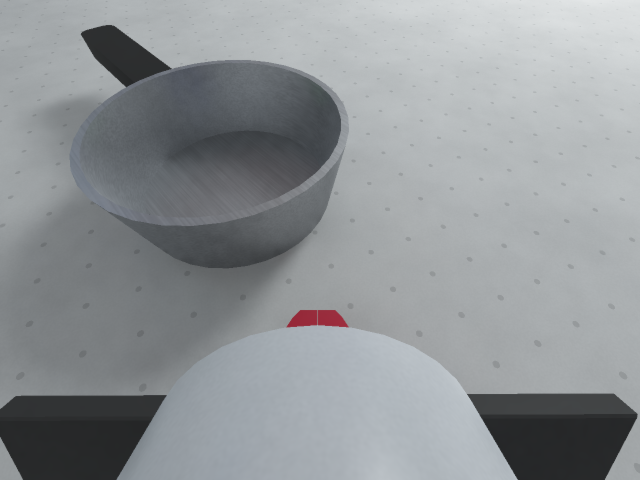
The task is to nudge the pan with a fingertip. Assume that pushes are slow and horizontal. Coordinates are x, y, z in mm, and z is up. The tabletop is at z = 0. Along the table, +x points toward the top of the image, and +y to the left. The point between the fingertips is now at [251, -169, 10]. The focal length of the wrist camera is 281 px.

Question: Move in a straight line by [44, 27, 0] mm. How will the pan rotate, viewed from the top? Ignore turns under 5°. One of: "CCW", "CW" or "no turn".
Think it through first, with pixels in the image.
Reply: The push goes from [317, 316] to [260, 224].
In the image, it goes mostly up.
The center of mass is at [223, 159]. Projected to the push's height, it's at [226, 167].
The push's line passes through the center of mass.
Pushing up, through the center of mass, slides it with almost no turn.
Answer: no turn
